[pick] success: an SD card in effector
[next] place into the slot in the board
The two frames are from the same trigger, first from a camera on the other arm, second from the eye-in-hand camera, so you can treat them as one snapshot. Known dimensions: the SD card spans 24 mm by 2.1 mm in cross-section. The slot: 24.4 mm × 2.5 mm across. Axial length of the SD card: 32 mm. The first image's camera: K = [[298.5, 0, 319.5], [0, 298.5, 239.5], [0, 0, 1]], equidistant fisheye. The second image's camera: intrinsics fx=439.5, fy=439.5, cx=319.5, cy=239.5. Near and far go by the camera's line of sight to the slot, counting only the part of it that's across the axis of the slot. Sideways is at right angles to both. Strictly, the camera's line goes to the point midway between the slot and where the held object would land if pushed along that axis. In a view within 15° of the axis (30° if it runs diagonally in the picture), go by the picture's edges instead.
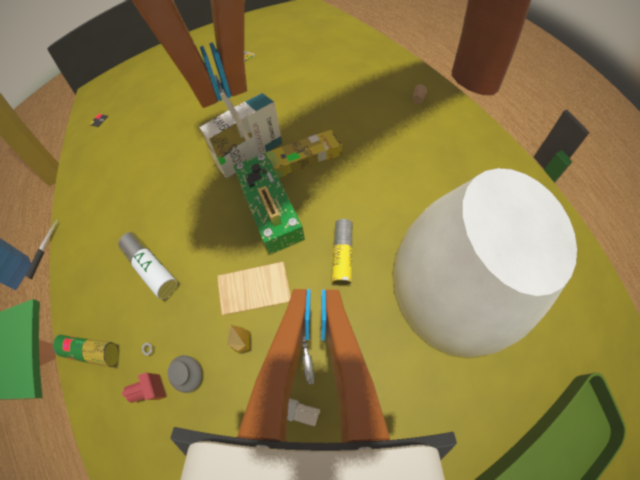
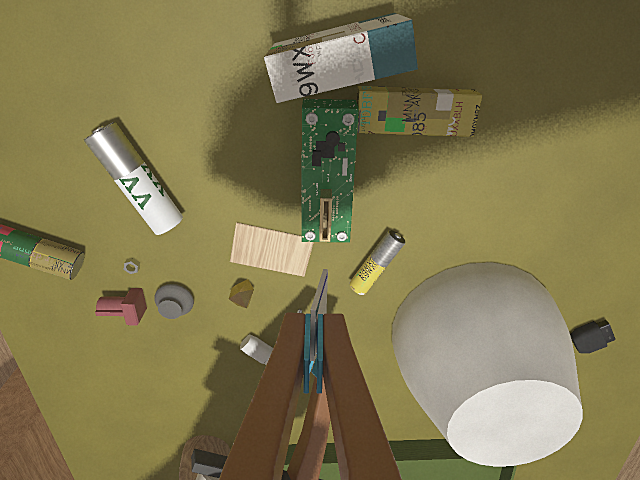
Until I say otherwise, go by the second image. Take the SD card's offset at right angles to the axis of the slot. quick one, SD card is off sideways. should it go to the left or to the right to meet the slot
to the right
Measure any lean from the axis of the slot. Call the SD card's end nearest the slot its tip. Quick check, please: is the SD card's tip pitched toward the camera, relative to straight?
No
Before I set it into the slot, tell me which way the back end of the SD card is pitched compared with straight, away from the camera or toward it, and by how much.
Toward the camera by 5°
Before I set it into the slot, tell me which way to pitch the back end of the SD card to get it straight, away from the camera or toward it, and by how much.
Away from the camera by 5°
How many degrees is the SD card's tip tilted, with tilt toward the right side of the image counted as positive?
9°
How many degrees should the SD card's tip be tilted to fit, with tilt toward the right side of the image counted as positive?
-9°
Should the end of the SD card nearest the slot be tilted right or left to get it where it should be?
left
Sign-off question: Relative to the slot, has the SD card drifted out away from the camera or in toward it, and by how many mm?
In toward the camera, 1.1 mm
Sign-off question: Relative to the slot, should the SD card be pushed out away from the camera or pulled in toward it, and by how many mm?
Out away from the camera, 1.1 mm
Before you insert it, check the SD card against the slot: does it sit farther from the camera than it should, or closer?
Closer
